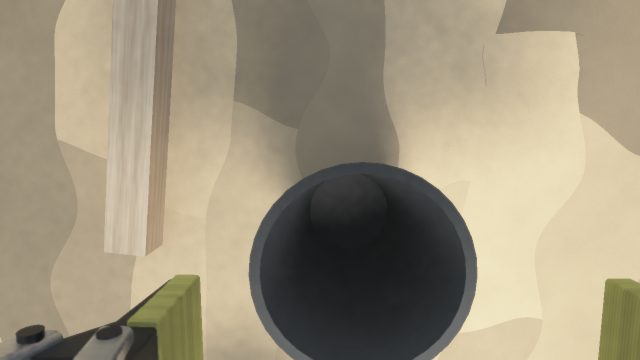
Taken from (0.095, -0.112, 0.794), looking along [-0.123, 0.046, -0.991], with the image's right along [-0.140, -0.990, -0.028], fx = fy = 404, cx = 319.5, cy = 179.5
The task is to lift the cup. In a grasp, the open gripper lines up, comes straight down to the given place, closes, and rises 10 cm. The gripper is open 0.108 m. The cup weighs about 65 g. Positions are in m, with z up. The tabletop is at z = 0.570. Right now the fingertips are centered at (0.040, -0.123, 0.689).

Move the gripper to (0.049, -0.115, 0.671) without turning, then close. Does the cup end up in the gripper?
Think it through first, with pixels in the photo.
Open fingertips: (192, 270) and (534, 273)
Their height above the table: 0.101 m
Way in: clear.
The fingers overlap it by 0.002 m from their tips.
Width at the pads: 0.070 m
Once gripped, the pads press on it head-on.
Weight: about 65 g
Center of mass: (353, 232), 0.002 m horizontally from the middle of where it's gripped
The pads can hold that.
Answer: Yes.
